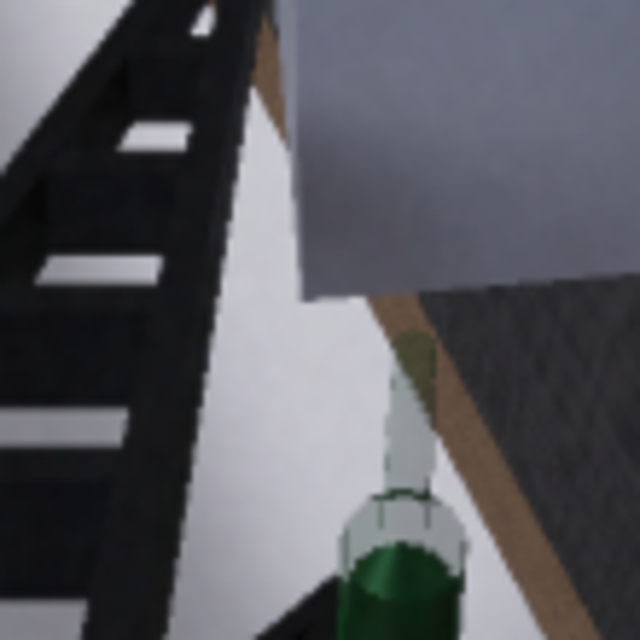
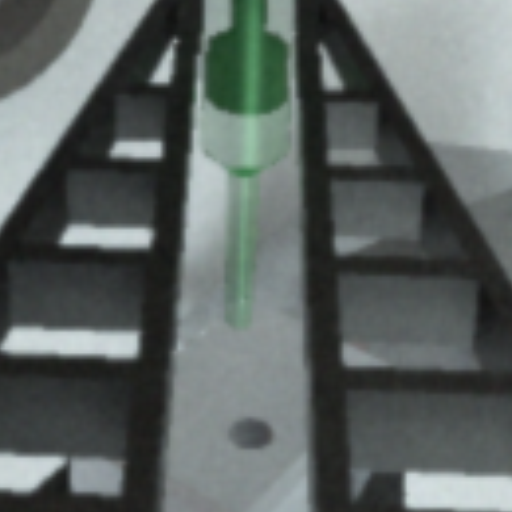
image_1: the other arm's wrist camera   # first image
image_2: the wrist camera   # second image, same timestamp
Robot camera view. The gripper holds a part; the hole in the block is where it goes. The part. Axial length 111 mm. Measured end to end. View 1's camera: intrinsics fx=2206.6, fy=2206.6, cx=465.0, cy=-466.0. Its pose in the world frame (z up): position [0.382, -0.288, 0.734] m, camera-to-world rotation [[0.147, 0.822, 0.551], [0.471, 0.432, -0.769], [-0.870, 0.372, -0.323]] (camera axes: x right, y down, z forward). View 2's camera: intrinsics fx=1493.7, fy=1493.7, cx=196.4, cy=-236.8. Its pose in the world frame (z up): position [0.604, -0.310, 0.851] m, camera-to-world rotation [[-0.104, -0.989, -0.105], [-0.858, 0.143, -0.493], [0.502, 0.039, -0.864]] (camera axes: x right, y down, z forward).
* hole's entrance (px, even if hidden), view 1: (405, 169)
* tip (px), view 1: (414, 345)
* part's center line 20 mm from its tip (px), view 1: (405, 520)
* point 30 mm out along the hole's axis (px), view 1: (401, 453)
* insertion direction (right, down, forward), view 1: [0.02, -0.88, -0.48]
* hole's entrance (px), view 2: (250, 433)
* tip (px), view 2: (238, 320)
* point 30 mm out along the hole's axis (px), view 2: (251, 211)
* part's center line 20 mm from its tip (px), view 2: (243, 166)
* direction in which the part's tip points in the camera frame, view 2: [-0.02, 0.96, 0.27]
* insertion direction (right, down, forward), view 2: [0.01, 0.96, 0.27]
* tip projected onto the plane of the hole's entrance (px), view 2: (238, 438)
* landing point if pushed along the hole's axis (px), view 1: (417, 185)

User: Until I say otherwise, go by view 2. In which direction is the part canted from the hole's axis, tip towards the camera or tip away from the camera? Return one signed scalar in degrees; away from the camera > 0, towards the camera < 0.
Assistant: 0

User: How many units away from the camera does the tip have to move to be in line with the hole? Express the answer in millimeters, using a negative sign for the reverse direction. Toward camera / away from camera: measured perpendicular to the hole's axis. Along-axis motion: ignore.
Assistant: 1

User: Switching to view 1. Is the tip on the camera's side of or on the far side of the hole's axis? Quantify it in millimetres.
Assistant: 2 mm to the camera's side

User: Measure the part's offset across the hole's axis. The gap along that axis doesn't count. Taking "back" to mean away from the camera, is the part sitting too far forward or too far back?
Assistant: too far forward
